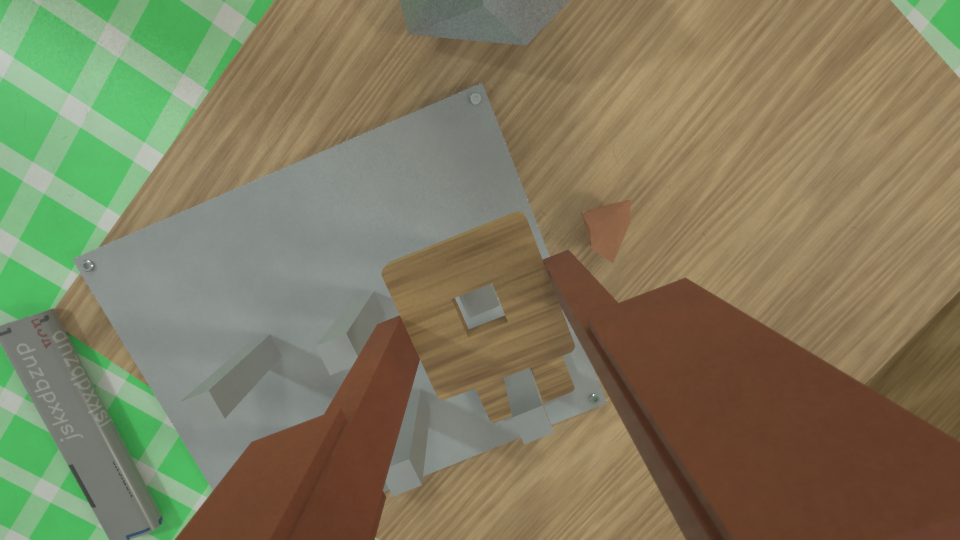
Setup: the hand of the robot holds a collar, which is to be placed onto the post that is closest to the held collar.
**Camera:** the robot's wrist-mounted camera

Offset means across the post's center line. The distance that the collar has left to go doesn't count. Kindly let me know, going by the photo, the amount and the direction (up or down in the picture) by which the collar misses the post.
Up, 4 mm
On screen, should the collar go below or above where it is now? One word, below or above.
below
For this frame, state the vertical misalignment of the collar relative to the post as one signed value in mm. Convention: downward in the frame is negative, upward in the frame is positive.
+4 mm
